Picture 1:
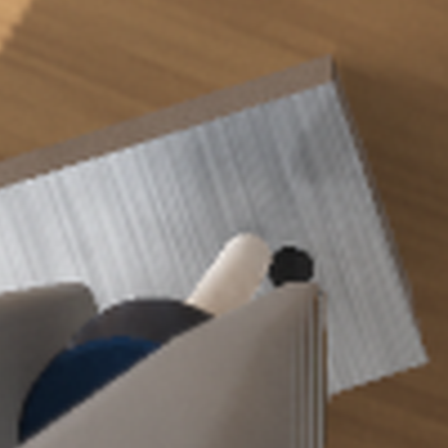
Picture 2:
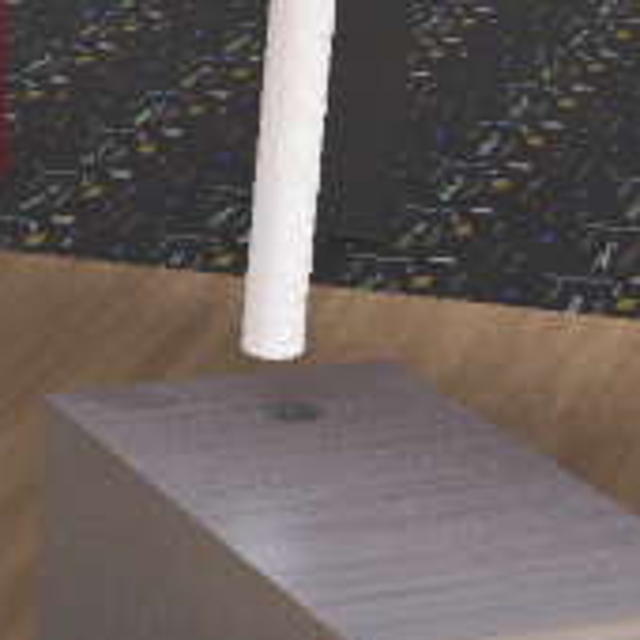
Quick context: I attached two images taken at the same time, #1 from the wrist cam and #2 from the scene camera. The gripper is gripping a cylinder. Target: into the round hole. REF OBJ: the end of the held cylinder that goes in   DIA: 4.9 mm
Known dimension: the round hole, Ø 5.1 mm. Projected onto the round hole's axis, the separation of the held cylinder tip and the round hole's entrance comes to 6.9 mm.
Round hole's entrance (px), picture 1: (290, 269)
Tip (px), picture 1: (247, 257)
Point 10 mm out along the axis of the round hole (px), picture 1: (288, 287)
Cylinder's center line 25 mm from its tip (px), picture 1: (213, 310)
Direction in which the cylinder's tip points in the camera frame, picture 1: [-0.03, -0.01, 1.00]
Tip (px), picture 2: (271, 347)
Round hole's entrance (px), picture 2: (291, 412)
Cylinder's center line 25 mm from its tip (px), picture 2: (299, 37)
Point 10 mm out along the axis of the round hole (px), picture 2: (298, 293)
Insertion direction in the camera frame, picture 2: [-0.01, 0.89, 0.46]
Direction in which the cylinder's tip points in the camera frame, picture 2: [-0.02, 0.85, 0.52]
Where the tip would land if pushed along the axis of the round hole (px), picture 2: (266, 429)
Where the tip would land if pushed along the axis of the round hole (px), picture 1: (250, 245)

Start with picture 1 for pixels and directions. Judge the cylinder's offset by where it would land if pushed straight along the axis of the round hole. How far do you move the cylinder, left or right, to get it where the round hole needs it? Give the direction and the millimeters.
4.3 mm right

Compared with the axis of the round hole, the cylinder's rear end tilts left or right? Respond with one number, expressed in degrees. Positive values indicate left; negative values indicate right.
4.5

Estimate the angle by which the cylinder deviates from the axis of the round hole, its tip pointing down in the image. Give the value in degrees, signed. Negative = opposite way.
-0.9

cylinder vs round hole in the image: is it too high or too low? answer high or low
high

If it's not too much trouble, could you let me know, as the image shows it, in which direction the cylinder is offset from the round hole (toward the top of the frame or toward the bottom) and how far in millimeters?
Toward the top of the frame, 2.6 mm

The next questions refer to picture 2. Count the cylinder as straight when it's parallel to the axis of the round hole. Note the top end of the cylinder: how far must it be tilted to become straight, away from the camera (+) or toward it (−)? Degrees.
4.3°

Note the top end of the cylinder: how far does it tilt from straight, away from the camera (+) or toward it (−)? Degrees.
-4.3°

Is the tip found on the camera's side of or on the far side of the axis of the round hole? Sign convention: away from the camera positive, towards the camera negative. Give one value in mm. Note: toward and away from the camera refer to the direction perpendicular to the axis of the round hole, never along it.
-4.6

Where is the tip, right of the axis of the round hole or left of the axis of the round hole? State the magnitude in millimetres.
Left, 1.9 mm

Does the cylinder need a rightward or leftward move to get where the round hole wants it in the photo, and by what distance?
Rightward, 1.9 mm
